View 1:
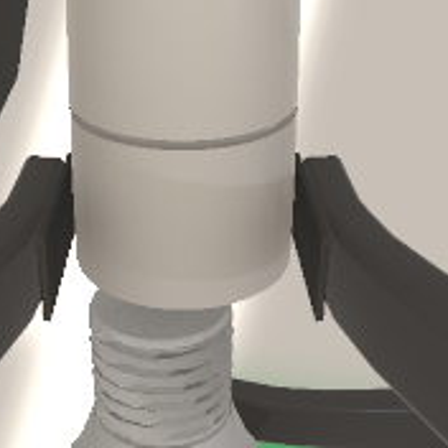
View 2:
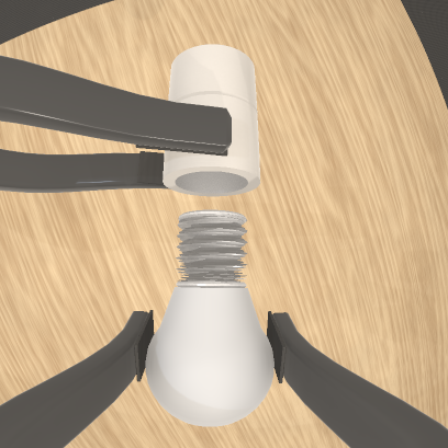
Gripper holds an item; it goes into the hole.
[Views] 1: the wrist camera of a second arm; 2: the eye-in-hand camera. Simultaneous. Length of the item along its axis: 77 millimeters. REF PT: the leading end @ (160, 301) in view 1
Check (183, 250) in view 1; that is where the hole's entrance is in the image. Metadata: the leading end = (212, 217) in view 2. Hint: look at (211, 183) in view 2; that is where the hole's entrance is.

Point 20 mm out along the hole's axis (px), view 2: (210, 237)
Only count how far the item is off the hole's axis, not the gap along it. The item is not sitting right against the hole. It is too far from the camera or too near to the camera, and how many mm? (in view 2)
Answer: Too far from the camera, by 4.2 mm.
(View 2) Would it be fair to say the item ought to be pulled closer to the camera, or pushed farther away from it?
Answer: pulled
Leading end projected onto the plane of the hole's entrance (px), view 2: (212, 186)
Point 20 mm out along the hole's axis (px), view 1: (183, 341)
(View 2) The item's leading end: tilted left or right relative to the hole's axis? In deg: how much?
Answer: Right, 0.2°
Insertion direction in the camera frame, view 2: [0.01, -0.95, 0.30]
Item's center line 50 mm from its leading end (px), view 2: (210, 353)
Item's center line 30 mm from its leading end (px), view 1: (163, 419)
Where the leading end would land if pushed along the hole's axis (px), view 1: (159, 246)
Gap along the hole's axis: 11.7 mm
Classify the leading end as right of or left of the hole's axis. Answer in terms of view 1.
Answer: Left
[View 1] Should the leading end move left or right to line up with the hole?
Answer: Right
